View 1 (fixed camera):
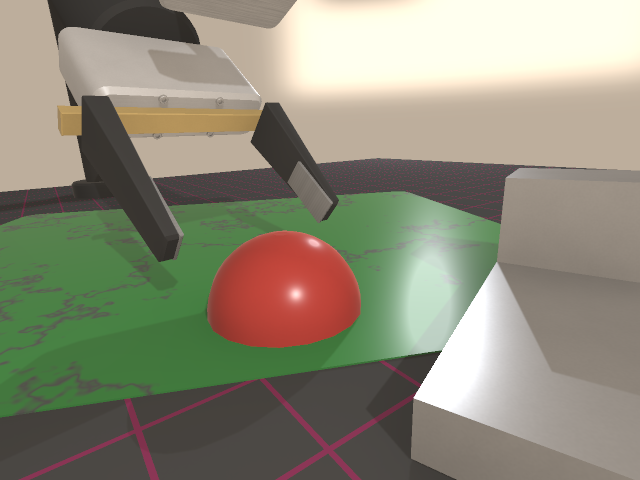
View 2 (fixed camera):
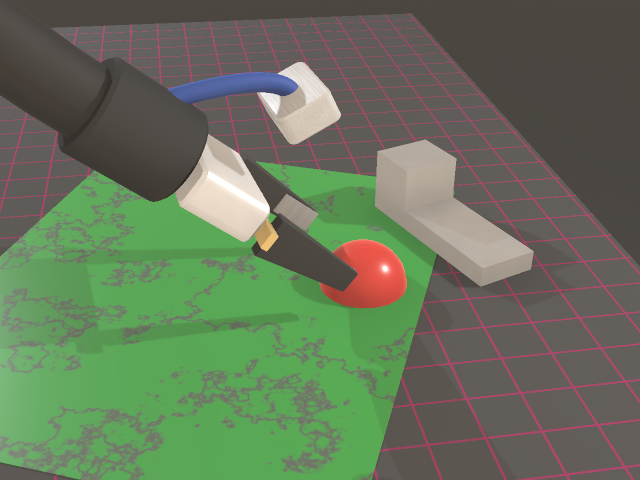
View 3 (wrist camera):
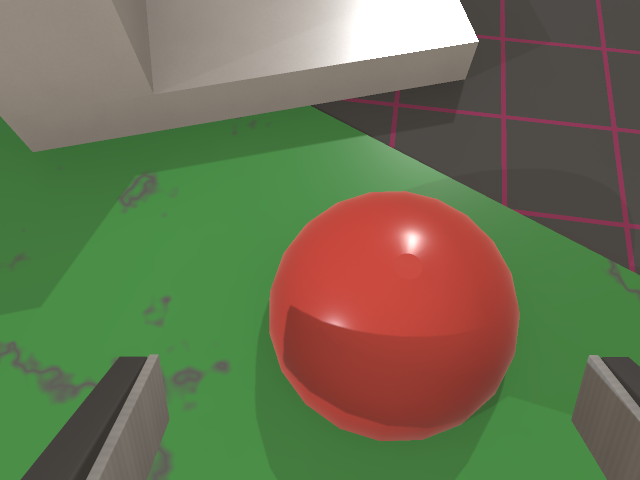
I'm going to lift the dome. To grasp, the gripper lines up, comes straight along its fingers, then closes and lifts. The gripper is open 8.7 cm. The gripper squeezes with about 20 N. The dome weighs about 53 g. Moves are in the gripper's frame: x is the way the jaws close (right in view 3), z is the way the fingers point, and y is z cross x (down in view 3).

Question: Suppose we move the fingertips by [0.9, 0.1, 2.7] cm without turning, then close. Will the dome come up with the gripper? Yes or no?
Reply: Yes
